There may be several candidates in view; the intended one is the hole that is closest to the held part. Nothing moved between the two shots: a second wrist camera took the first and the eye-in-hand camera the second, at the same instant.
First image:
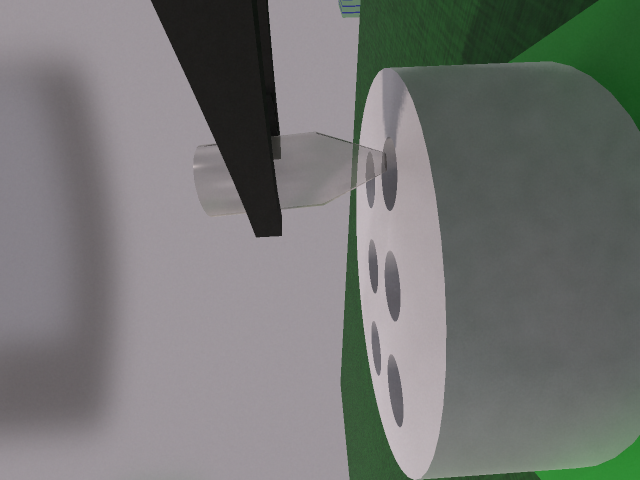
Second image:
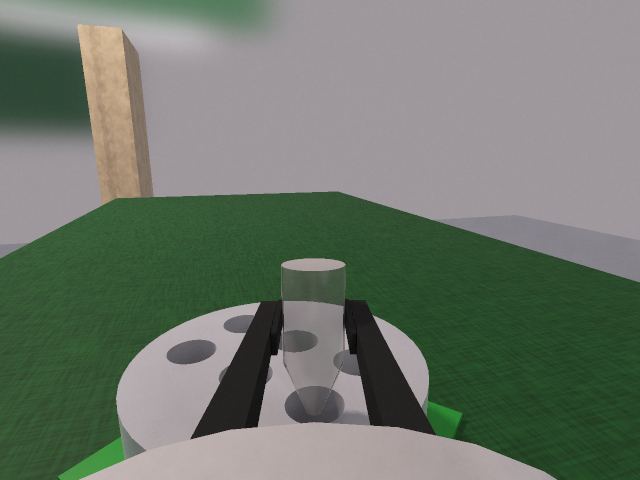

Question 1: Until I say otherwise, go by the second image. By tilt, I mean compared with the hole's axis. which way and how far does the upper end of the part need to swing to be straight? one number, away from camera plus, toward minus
-6°

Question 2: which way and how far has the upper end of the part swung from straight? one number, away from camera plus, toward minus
+6°

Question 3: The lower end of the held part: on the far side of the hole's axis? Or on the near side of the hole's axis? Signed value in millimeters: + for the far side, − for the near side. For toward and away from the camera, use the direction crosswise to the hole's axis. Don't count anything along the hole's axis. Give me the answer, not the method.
-6.9

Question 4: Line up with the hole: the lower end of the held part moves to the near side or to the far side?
Far side

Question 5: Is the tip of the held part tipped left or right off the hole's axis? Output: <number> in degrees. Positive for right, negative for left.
0
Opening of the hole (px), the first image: (388, 174)
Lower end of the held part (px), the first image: (385, 161)
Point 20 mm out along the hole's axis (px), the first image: (328, 177)
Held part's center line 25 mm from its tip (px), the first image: (307, 170)
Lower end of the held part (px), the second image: (314, 410)
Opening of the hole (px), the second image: (314, 404)
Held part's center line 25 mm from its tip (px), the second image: (313, 349)
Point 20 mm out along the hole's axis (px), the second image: (314, 359)
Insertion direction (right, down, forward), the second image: [0.00, 0.97, 0.24]
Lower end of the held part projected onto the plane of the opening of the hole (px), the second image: (314, 415)
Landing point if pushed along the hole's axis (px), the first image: (392, 161)
